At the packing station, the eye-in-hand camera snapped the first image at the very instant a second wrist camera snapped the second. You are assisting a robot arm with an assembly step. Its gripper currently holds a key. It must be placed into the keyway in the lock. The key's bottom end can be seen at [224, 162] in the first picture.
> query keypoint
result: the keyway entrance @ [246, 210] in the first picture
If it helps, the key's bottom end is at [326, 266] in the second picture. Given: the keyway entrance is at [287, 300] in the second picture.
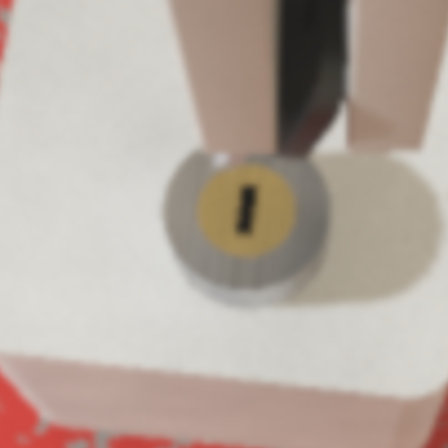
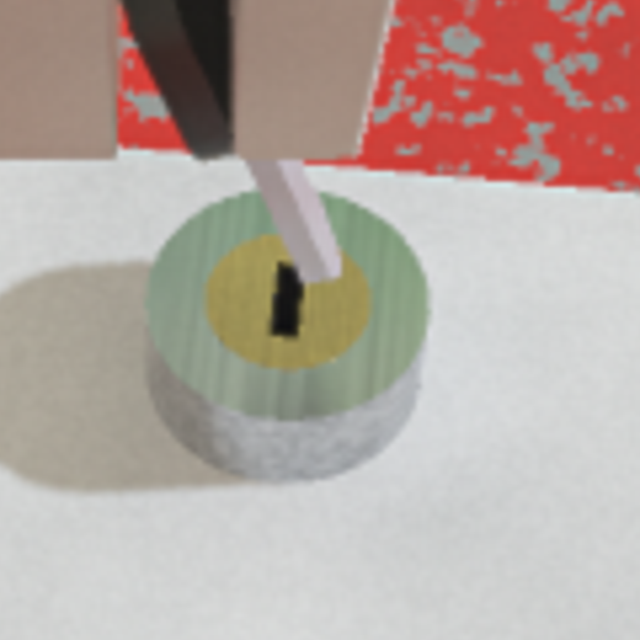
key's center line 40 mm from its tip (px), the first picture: [321, 19]
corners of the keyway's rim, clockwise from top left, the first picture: [241, 184], [258, 185], [252, 236], [234, 234]
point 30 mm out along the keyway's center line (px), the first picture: [234, 120]
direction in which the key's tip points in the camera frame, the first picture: [-0.29, 0.27, 0.92]
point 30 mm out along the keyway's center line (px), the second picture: [303, 36]
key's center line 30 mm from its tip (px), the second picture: [206, 3]
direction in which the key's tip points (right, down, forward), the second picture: [0.31, 0.50, 0.81]
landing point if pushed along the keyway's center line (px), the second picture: [321, 334]
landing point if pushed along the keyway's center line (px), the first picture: [228, 186]

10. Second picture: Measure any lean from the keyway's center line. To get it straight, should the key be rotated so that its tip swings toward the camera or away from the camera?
Toward the camera

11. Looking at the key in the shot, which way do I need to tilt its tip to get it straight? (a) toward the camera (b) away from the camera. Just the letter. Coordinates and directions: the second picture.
a

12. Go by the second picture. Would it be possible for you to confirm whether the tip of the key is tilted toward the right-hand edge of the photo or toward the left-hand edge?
It is tilted toward the right-hand edge.

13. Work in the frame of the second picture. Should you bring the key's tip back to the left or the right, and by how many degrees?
The left, 17°

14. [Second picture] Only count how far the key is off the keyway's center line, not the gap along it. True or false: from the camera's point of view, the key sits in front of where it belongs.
True

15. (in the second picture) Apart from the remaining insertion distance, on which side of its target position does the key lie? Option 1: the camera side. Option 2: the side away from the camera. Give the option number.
1

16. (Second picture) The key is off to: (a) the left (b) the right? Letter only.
b

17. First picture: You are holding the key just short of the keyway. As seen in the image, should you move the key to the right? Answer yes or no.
Yes

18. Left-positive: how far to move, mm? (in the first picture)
-1.9 mm

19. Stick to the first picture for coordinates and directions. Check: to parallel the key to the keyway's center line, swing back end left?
yes

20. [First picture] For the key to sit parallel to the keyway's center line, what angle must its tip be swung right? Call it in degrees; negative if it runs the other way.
17
